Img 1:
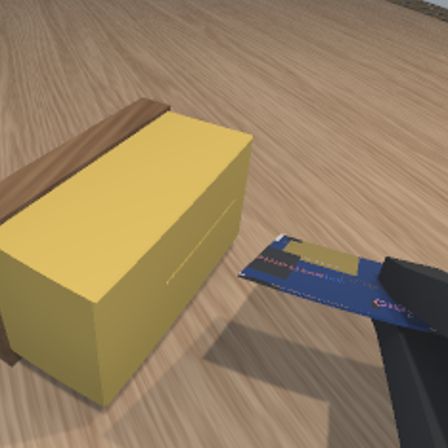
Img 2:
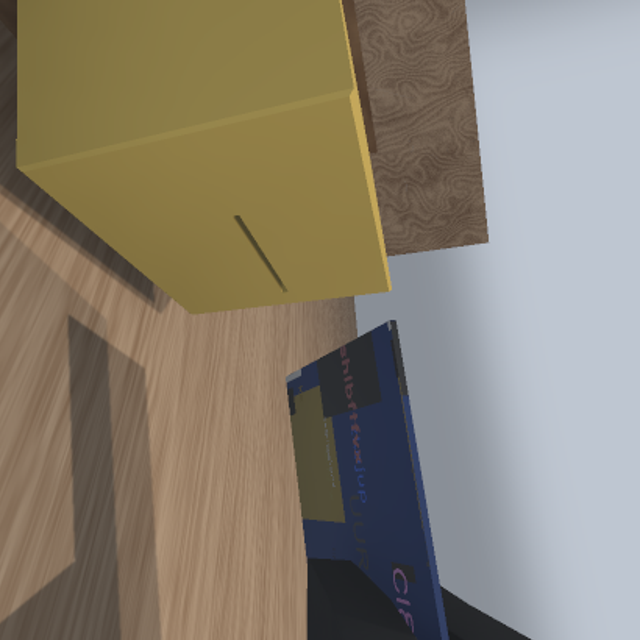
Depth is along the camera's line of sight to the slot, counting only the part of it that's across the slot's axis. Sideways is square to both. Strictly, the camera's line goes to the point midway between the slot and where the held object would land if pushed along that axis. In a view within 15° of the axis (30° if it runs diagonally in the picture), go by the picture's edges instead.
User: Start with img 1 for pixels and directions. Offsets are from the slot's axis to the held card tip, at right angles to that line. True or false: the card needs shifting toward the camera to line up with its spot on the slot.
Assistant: False

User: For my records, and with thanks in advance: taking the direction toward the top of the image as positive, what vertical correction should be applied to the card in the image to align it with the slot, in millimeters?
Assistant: -1.4 mm

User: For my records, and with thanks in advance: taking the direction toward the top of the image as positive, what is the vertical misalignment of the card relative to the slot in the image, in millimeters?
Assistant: +1.4 mm
